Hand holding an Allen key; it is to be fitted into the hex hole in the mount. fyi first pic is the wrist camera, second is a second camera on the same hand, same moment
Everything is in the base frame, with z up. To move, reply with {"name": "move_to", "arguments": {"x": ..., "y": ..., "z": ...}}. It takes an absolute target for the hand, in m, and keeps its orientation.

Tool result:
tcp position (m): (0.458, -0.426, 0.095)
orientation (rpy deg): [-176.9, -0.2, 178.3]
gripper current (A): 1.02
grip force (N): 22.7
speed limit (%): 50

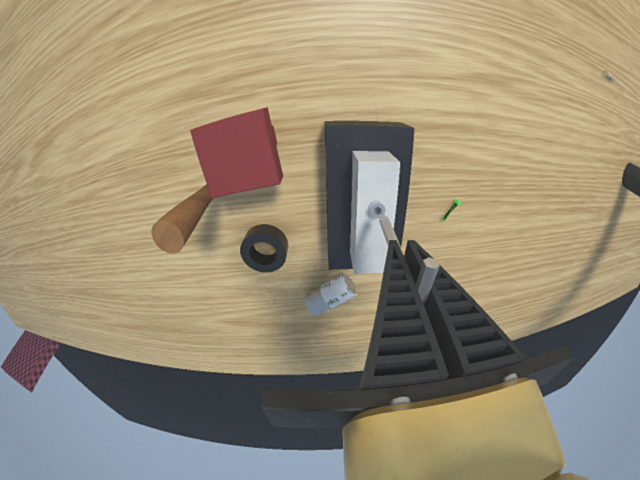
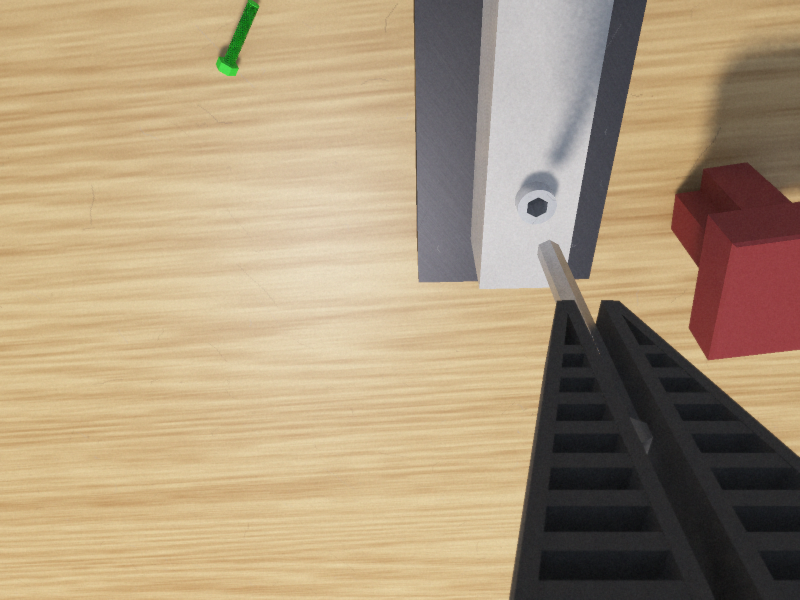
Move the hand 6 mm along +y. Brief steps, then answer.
Now at (0.458, -0.426, 0.095)
Move by (0.000, 0.006, 0.000)
x: 0.458 + 0.000 = 0.458
y: -0.426 + 0.006 = -0.420
z: 0.095 + 0.000 = 0.095
Answer: {"name": "move_to", "arguments": {"x": 0.458, "y": -0.420, "z": 0.095}}
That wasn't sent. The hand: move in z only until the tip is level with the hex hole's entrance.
{"name": "move_to", "arguments": {"x": 0.458, "y": -0.426, "z": 0.079}}
